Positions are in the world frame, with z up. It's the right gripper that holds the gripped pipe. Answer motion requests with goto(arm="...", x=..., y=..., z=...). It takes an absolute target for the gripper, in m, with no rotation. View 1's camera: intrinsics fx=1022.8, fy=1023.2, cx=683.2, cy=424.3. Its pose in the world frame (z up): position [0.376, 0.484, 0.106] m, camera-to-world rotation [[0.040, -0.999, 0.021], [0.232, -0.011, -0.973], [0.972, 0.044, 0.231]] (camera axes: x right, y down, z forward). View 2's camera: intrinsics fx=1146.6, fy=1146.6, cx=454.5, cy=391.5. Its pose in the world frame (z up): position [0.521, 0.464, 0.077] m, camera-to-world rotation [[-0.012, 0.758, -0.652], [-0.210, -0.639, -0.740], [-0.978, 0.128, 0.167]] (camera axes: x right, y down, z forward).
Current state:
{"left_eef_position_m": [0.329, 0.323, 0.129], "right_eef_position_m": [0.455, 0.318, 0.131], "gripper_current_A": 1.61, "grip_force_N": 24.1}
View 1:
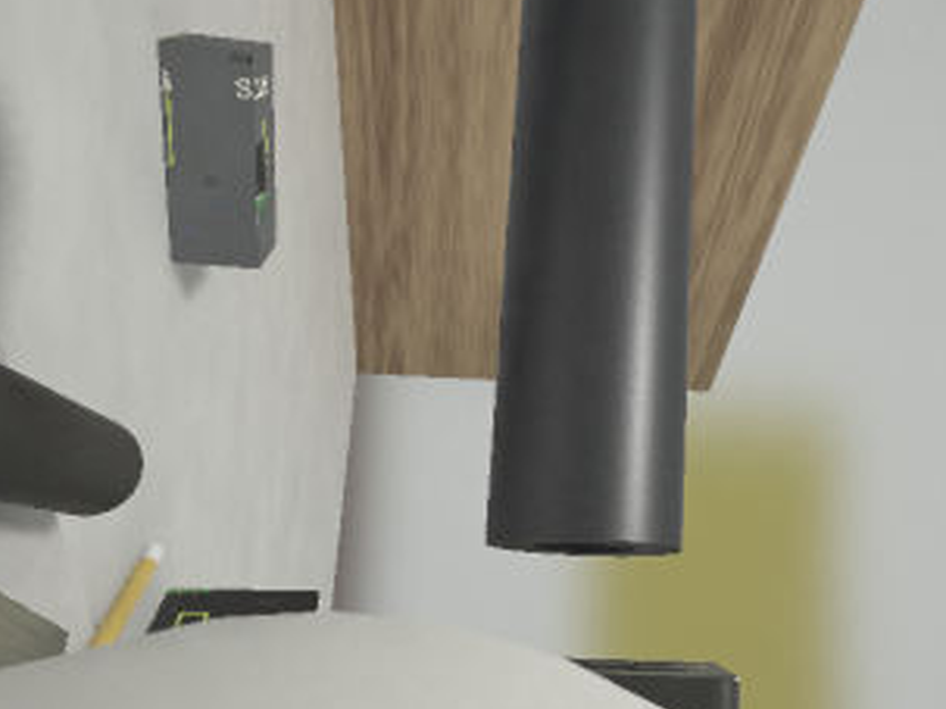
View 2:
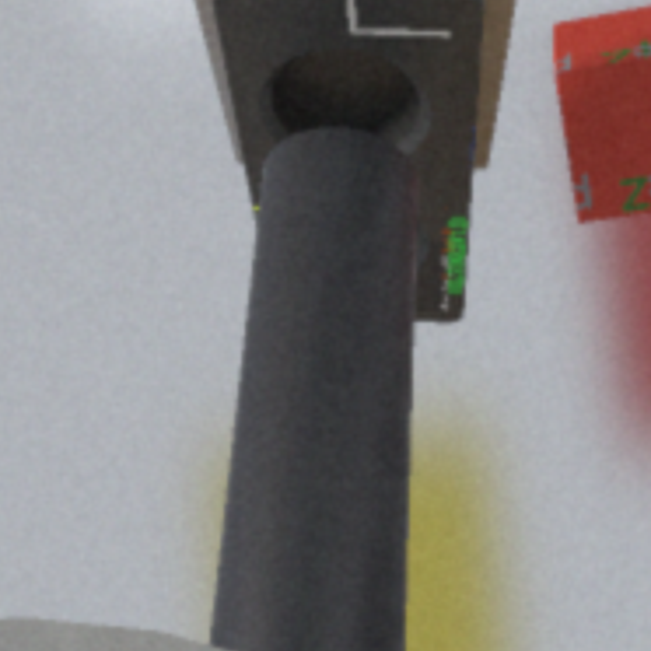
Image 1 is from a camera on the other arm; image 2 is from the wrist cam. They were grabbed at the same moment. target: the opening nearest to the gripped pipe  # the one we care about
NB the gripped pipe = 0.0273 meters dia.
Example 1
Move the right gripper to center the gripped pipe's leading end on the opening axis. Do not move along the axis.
goto(arm="right", x=0.455, y=0.318, z=0.131)
